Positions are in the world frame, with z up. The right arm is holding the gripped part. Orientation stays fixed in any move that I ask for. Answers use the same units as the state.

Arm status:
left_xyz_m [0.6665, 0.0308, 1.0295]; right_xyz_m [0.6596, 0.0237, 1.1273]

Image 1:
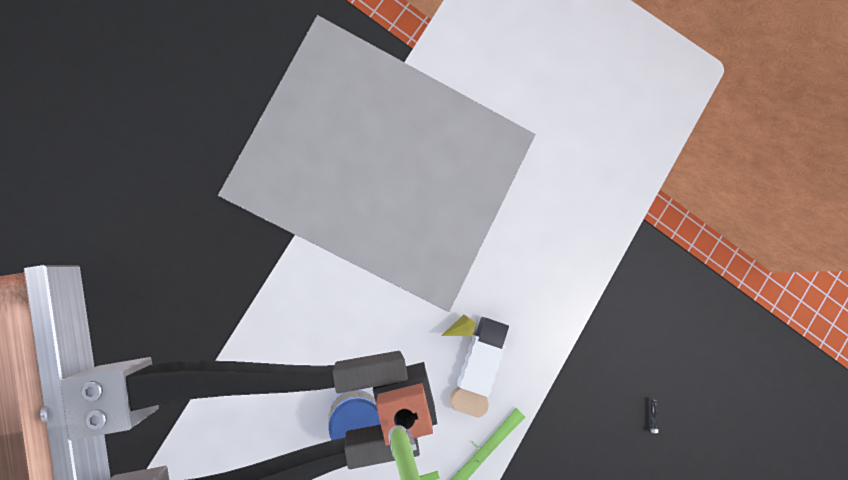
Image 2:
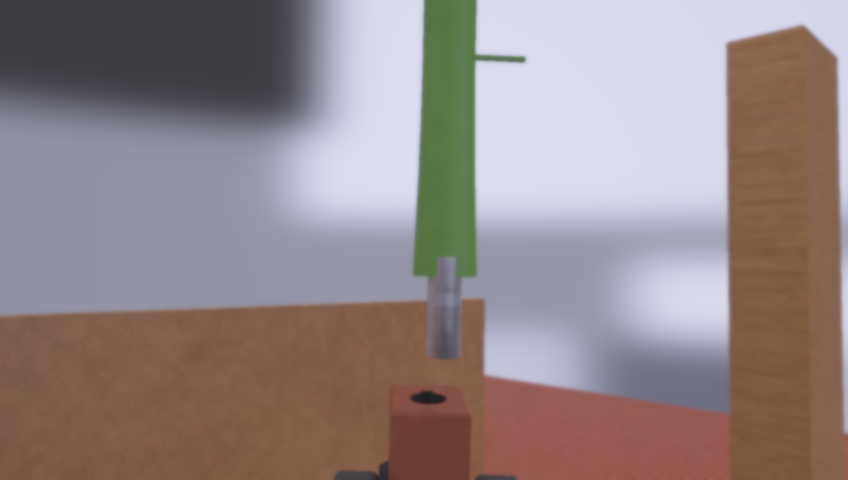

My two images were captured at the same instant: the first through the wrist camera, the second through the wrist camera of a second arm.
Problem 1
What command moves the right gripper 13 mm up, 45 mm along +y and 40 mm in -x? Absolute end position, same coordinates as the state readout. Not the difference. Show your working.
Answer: Now at [0.6596, 0.0237, 1.1273]
Move by [-0.0400, 0.0450, 0.0130]
x: 0.6596 - 0.0400 = 0.6196
y: 0.0237 + 0.0450 = 0.0687
z: 1.1273 + 0.0130 = 1.1403
Answer: [0.6196, 0.0687, 1.1403]
